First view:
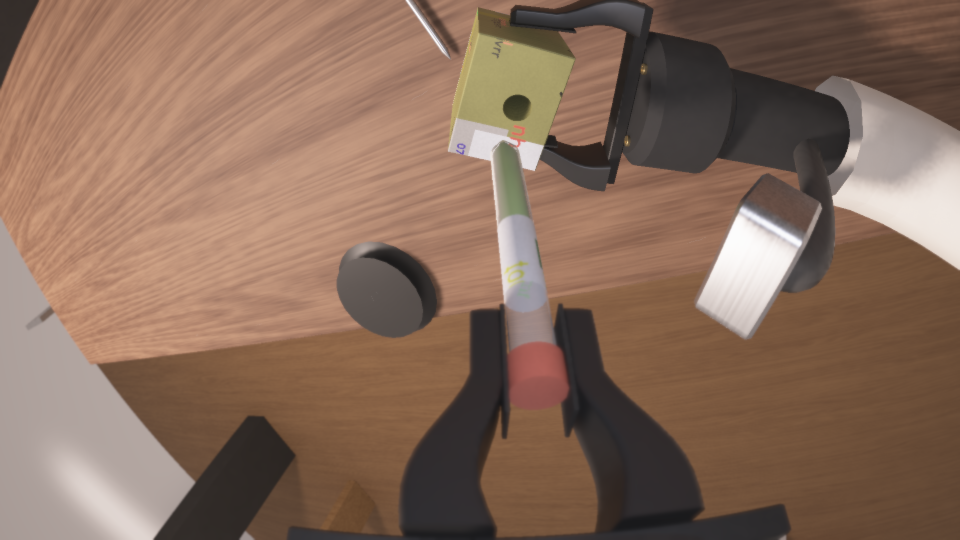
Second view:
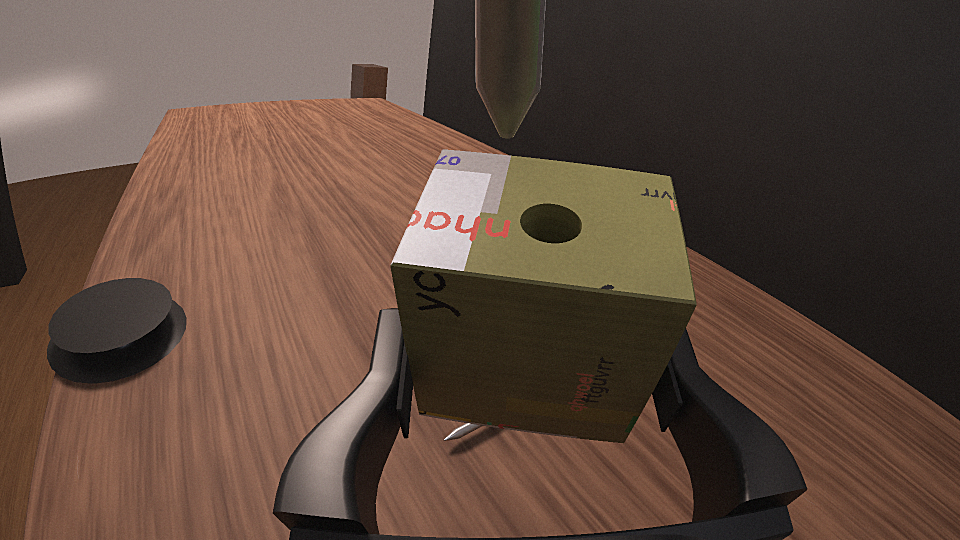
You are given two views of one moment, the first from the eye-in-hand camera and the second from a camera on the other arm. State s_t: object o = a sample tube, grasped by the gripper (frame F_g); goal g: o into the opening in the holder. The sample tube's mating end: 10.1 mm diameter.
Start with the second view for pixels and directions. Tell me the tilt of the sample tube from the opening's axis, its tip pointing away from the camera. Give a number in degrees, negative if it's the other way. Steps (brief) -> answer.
Tip at (506, 134)
20 mm back along its center line: (509, 19)
If it were straight, that would be at (510, 18)
The difference has a component of 0.9 px toward the camera
At about 1.83 px/mm, that's 0.9 / 1.83 = 0.5 mm
Its rear end leans asin(0.5 / 20) = 1° that way, so its tip points away from the camera
Final answer: 1
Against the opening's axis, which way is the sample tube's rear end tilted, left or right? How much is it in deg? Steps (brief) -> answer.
Tip at (506, 134)
20 mm back along its center line: (509, 19)
If it were straight, that would be at (510, 18)
The difference has a component of 0.8 px left
At about 6.88 px/mm, that's 0.8 / 6.88 = 0.1 mm
Its rear end leans asin(0.1 / 20) = 0° that way
Final answer: 0°
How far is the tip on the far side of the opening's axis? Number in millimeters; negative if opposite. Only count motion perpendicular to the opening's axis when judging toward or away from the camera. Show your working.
The second view: tip at (506, 134), opening at (551, 222)
The first view: tip at (503, 143), opening at (517, 108)
Let g be the gap along the axis, d the offset away from the second view's camera, and s the offset to the right in the second view
s ≈ -8.8 mm
In the second view it looks 13.6 mm out along the axis: 0.78 g + 0.63 d + 0.04 s = 13.6
In the first view it looks -7.4 mm across the axis (right is positive): -0.91 d + 0.4 s = -7.4
Solving: g = 14.4 mm, d = 4.3 mm
Final answer: 4.3
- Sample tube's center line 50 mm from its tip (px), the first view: (515, 226)
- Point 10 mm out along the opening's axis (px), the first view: (519, 118)
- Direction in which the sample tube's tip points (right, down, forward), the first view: [-0.03, -0.67, 0.74]
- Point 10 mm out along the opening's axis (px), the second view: (557, 175)
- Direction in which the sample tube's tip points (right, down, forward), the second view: [0.01, 0.69, 0.72]
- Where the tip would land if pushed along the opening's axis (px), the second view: (503, 203)
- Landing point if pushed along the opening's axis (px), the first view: (501, 126)
